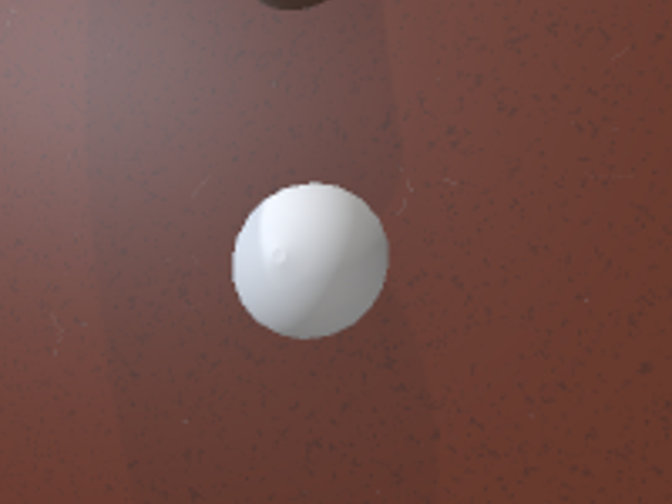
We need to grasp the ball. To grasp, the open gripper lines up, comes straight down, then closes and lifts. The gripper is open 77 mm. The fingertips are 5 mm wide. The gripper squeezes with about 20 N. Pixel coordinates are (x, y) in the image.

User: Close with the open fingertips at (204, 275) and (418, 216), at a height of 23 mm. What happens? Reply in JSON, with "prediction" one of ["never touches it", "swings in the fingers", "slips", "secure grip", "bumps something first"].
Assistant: {"prediction": "secure grip"}
